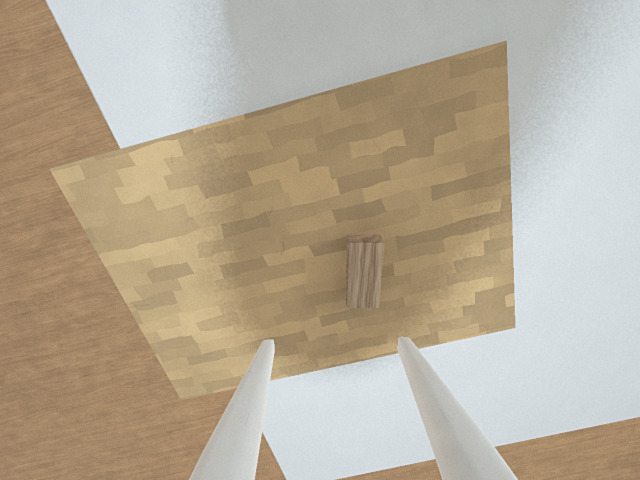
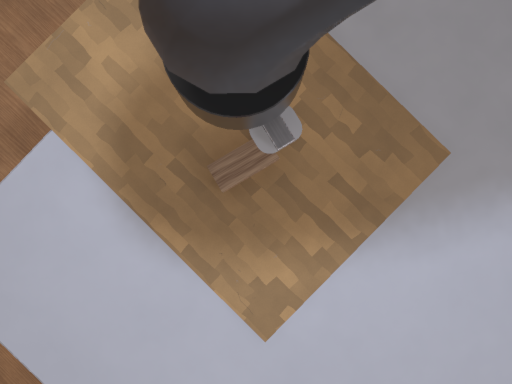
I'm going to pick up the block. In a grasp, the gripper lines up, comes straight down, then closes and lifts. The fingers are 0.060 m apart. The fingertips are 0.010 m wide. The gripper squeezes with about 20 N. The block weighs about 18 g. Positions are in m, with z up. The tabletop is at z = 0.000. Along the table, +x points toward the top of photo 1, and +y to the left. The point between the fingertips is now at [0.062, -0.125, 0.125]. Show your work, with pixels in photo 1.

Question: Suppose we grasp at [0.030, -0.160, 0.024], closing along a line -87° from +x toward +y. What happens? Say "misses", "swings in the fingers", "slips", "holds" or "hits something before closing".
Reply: Open fingertips: [334, 293] and [407, 289]
Their height above the table: 0.024 m
Way in: clear.
Between the pads: nothing. They close 0.005 m short of it.
Answer: misses
